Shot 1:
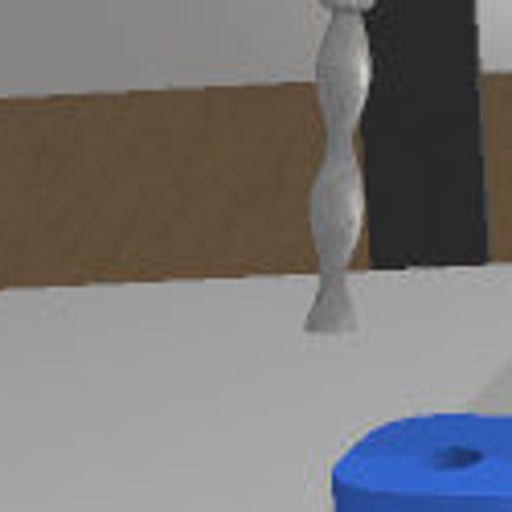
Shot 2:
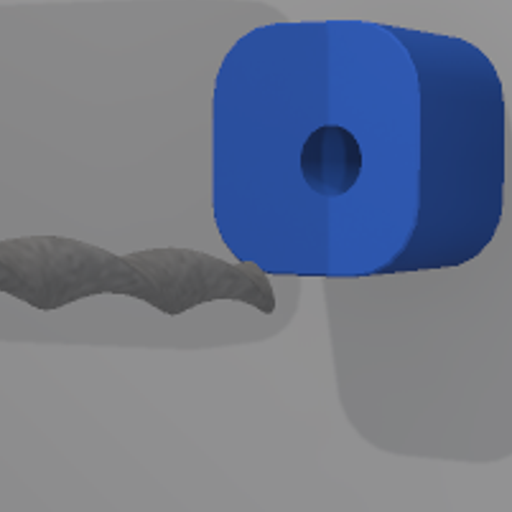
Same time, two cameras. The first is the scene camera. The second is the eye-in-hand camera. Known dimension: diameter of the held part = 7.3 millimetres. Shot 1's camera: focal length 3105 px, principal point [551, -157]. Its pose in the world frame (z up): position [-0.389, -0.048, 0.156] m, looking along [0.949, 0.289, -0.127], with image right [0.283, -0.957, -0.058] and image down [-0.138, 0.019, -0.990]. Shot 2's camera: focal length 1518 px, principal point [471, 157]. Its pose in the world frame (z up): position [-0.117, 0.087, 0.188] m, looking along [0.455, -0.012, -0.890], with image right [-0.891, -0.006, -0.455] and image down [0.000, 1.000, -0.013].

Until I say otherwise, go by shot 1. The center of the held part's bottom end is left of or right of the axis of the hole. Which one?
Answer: left

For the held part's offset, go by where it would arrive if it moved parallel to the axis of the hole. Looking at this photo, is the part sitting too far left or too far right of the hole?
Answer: It's sitting too far left.

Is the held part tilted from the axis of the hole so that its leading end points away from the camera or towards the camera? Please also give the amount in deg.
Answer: towards, 1 degree

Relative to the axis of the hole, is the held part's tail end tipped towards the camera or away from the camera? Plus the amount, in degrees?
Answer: away, 1 degree

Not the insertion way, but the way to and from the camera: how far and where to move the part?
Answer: 4.0 mm closer to the camera

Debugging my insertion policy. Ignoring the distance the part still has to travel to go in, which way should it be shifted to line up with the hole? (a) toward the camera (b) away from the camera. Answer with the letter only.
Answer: a

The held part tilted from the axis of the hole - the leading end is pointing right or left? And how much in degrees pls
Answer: left, 7 degrees
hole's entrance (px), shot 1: [448, 458]
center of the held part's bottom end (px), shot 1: [330, 330]
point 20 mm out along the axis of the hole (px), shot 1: [438, 312]
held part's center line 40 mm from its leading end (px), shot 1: [344, 32]
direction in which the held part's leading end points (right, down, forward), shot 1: [-0.06, 0.99, 0.10]
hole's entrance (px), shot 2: [330, 160]
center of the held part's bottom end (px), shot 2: [258, 287]
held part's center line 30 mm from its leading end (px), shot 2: [70, 274]
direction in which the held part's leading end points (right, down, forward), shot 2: [0.50, 0.12, 0.86]
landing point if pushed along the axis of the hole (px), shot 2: [338, 278]
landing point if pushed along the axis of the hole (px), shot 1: [338, 457]
